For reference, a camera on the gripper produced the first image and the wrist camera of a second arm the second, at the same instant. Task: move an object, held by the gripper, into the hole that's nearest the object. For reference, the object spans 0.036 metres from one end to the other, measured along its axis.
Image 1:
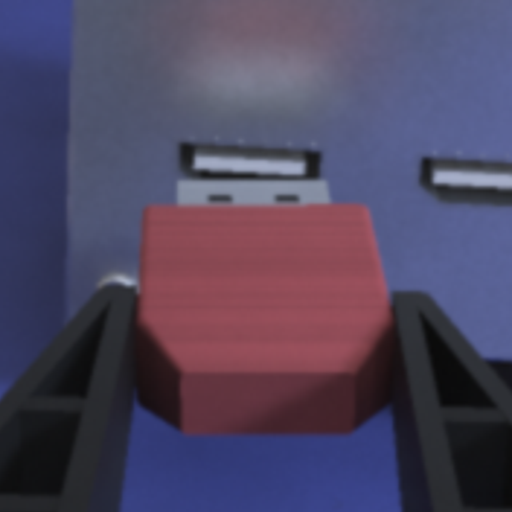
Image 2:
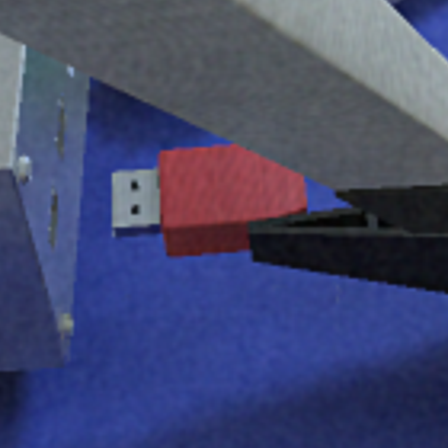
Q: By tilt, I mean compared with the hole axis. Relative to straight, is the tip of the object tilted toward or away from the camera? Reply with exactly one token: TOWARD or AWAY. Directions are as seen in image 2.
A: TOWARD

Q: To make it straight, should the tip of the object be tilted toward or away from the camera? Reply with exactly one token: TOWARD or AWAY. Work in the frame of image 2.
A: AWAY

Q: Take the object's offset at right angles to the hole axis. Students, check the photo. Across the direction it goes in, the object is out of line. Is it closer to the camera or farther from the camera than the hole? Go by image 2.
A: Closer

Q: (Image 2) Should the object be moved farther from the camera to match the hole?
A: Yes

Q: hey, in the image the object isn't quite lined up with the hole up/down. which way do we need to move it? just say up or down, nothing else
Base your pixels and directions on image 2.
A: down

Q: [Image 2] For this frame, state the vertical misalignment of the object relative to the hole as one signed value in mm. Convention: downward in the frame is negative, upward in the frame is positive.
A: +1.3 mm
